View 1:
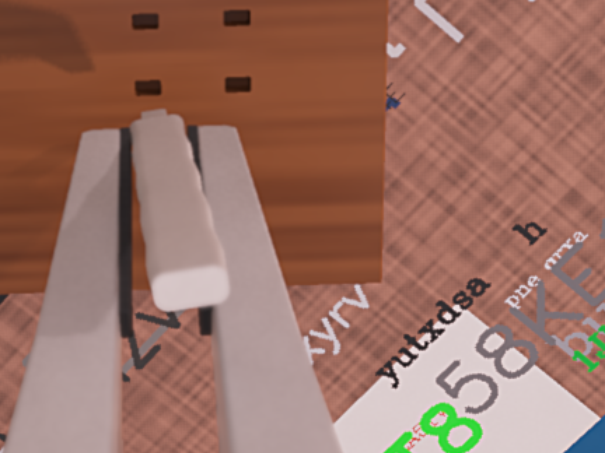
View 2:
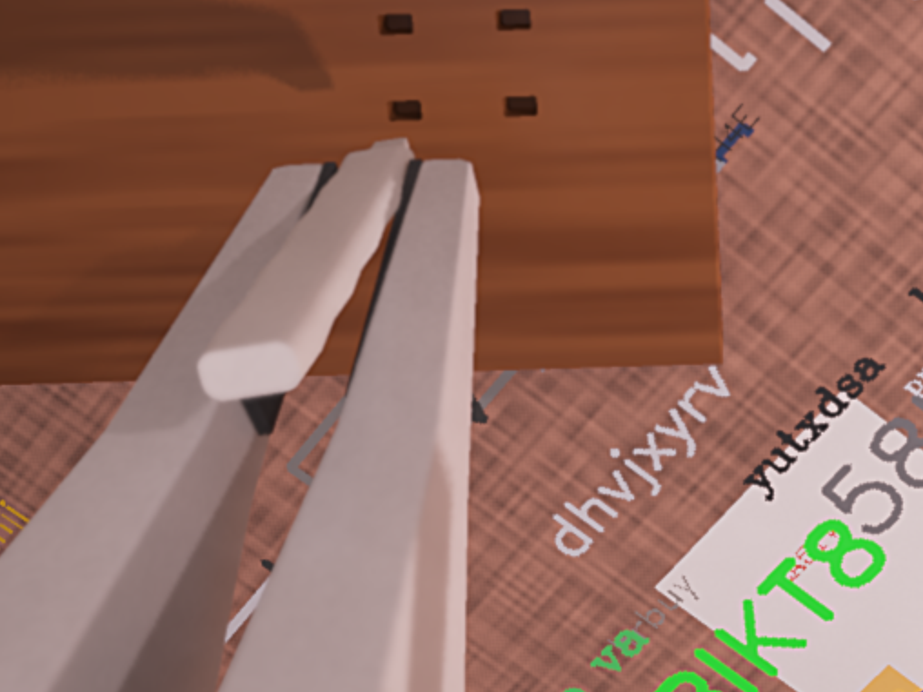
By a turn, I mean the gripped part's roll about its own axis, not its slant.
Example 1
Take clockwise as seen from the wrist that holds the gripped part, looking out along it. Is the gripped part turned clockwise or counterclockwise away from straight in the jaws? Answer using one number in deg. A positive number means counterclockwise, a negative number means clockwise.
6
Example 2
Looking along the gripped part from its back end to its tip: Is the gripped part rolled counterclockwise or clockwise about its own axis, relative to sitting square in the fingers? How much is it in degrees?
6° counterclockwise
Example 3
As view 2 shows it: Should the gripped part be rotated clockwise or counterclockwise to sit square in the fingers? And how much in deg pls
6° clockwise
